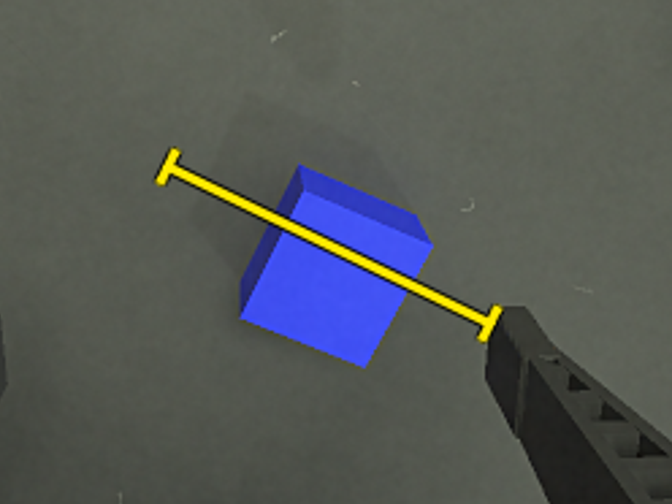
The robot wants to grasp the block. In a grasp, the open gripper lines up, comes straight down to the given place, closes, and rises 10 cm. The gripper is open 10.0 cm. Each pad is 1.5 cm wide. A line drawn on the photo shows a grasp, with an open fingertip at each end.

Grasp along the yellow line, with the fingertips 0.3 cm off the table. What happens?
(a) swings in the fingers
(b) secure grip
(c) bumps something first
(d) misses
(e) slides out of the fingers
b
